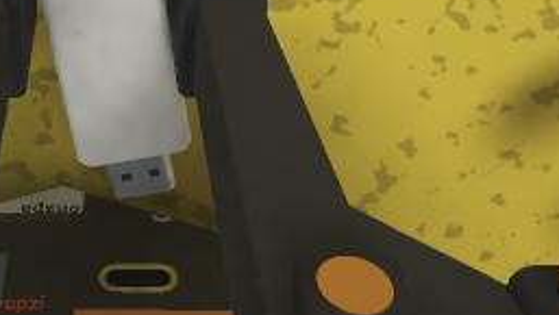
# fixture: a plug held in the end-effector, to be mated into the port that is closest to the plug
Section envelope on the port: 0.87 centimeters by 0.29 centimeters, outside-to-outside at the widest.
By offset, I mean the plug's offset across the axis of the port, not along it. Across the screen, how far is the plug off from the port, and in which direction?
1.0 mm to the right

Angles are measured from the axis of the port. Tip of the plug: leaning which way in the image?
Right

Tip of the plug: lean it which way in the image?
Left

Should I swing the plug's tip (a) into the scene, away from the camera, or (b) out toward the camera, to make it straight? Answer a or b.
a

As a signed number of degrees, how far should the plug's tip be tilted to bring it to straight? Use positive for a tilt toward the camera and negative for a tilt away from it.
-3°

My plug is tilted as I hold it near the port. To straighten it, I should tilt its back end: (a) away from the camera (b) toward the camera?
b

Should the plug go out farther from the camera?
No

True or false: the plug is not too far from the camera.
False
